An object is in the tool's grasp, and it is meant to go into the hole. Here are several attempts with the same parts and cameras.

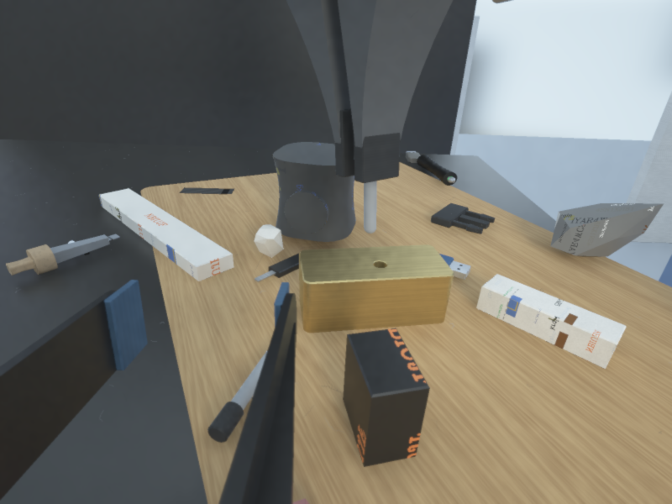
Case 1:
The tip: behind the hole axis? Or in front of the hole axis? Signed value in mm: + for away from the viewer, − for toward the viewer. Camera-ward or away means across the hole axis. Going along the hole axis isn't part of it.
-4

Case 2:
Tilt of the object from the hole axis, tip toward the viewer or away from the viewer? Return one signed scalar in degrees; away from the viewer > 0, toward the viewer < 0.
-5

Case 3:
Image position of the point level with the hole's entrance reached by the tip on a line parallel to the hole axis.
[367, 266]

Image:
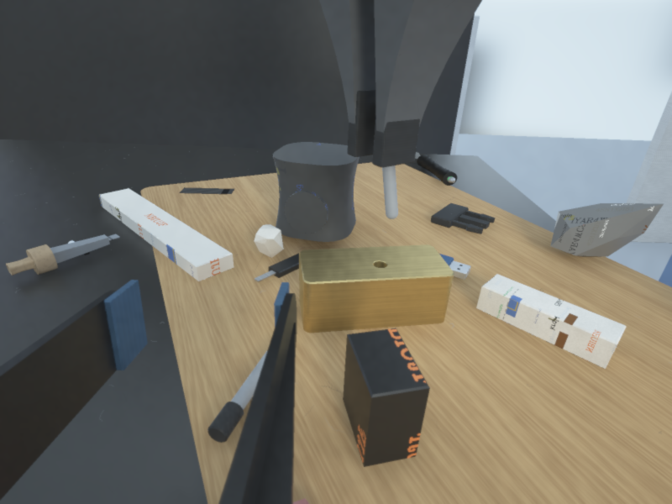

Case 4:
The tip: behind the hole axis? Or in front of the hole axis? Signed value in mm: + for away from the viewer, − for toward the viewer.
-1

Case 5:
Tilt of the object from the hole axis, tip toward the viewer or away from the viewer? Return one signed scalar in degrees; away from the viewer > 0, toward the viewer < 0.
-11

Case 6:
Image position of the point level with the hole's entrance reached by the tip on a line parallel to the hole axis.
[387, 265]

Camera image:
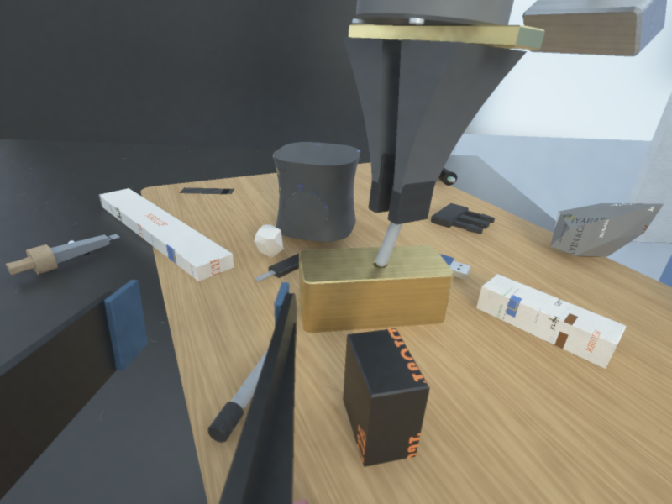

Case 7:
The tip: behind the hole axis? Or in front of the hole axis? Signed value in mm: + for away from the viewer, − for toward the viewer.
-2

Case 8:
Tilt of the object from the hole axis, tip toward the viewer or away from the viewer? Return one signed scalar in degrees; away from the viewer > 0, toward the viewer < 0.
-13

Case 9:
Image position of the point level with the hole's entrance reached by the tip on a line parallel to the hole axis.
[379, 266]

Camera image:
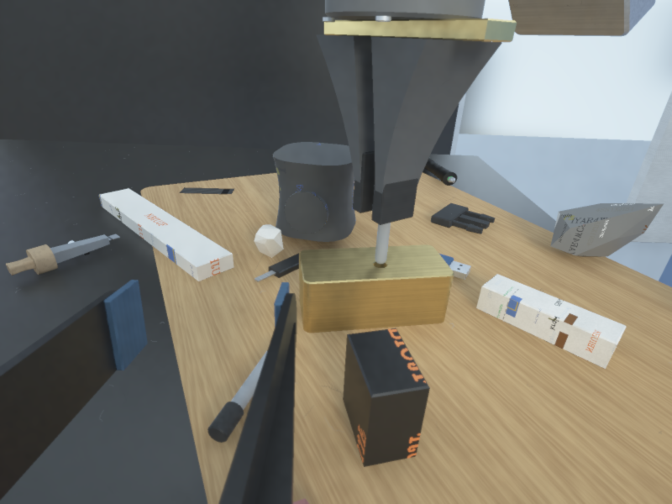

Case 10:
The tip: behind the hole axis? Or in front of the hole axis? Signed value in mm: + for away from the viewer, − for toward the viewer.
0

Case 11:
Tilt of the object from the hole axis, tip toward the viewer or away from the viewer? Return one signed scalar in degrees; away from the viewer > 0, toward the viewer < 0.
0

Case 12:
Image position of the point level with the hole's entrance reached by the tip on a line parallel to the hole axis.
[380, 264]

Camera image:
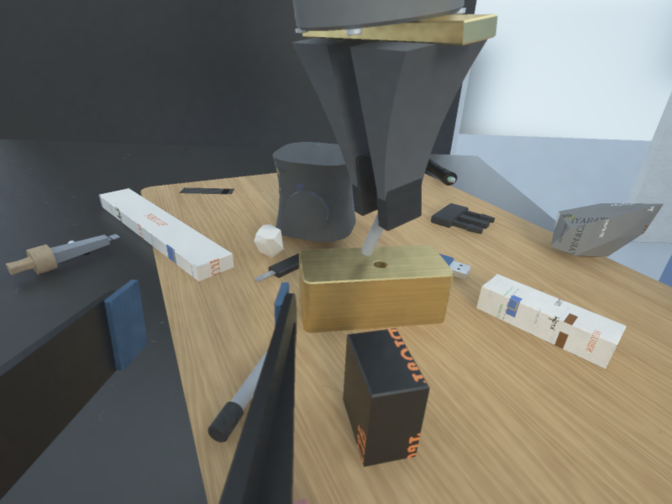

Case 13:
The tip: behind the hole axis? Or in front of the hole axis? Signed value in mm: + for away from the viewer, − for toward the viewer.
3

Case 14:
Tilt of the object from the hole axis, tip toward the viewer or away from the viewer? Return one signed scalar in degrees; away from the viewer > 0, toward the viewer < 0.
8

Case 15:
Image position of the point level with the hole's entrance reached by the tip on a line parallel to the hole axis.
[364, 259]

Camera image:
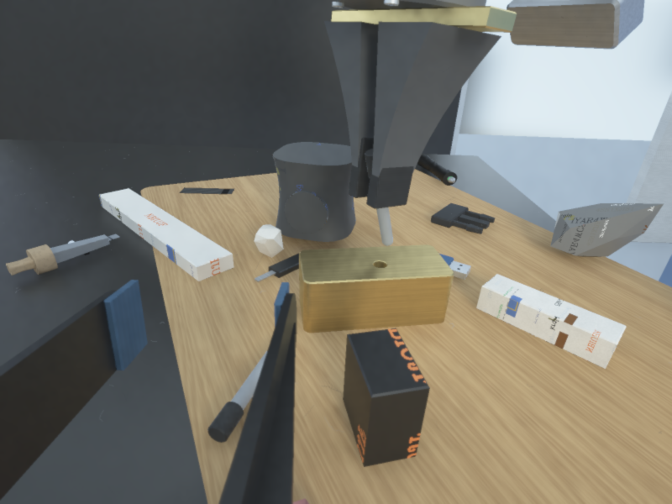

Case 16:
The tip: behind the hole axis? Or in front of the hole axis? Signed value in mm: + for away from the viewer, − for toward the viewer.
11

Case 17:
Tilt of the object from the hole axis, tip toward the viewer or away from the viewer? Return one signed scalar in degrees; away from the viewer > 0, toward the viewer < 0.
9

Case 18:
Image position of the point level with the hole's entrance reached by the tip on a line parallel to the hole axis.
[387, 255]

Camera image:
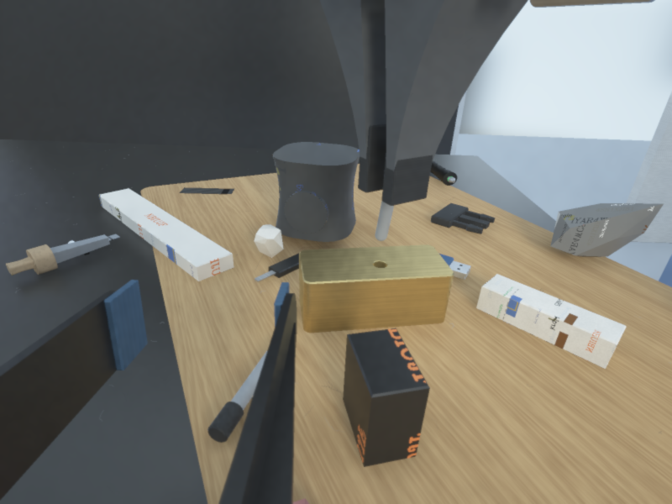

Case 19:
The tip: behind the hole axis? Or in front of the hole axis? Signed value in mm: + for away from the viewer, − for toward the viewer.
-1

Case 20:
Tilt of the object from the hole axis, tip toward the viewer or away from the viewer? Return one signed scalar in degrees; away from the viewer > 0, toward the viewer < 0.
11

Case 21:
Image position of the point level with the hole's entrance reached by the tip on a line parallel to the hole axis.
[377, 264]

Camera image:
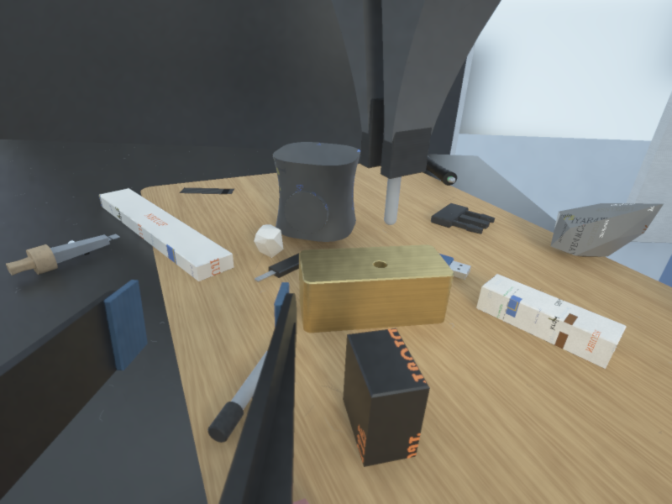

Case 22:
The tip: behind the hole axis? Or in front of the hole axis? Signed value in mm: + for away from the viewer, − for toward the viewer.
-3

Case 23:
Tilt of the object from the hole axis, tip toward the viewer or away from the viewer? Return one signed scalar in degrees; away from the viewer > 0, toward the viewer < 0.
2

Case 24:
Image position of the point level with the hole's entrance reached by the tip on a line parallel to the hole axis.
[384, 267]
